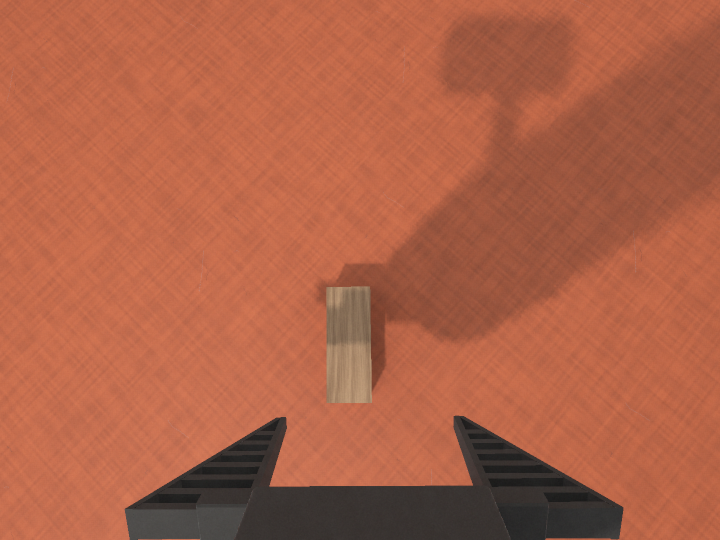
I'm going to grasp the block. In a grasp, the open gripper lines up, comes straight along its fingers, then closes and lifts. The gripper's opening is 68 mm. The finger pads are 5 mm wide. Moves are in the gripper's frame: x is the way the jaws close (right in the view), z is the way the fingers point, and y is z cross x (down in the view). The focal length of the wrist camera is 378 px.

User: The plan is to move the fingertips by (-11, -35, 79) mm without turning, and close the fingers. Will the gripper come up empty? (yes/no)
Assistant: no
